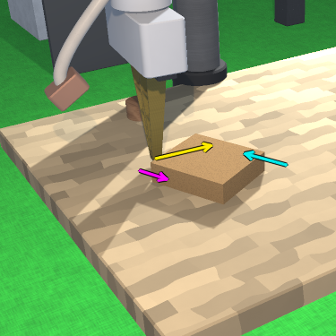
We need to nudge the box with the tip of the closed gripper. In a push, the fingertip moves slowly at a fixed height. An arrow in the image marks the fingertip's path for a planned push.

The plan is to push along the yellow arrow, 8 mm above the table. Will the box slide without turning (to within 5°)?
No
